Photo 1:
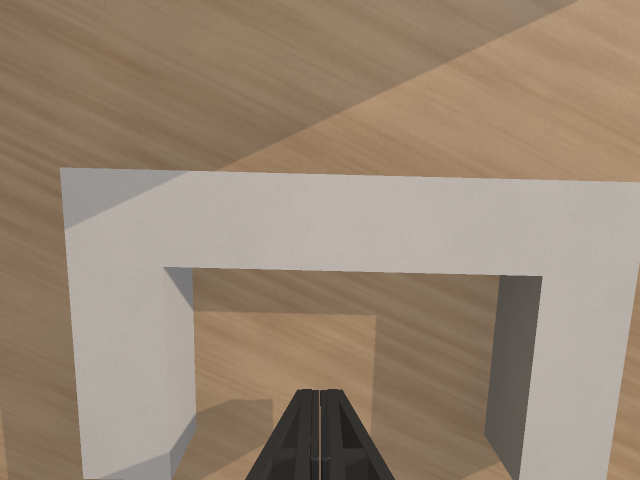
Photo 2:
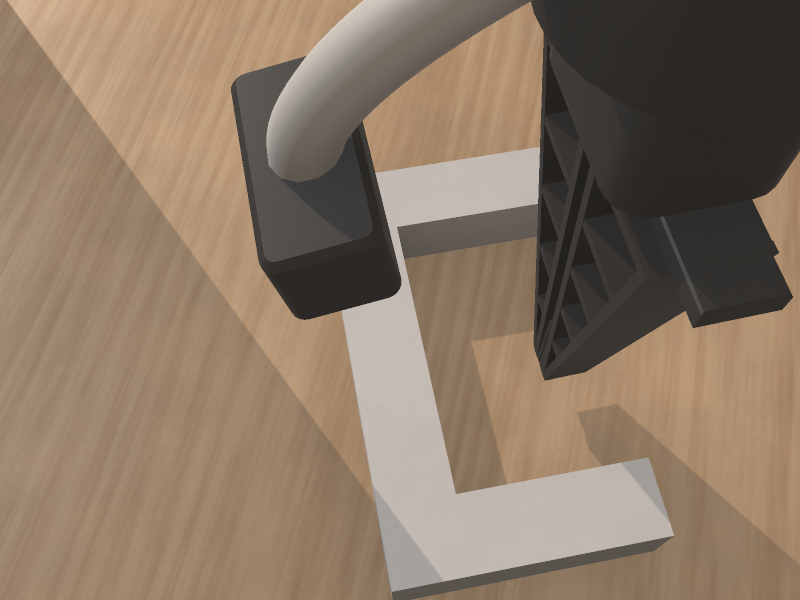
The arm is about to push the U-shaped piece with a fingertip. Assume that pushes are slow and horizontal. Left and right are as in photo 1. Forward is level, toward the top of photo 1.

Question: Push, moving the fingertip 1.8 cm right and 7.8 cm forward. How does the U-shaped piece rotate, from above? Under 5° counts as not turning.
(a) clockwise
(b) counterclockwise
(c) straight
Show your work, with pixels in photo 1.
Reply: The push goes from (319, 411) to (390, 131).
In photo 1, it goes mostly up.
The center of mass is at (348, 286).
The push's line passes through the center of mass.
Pushing up, through the center of mass, slides it with almost no turn.
Answer: c

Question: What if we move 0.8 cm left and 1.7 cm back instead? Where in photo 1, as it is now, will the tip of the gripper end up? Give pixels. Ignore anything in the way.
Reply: (291, 466)
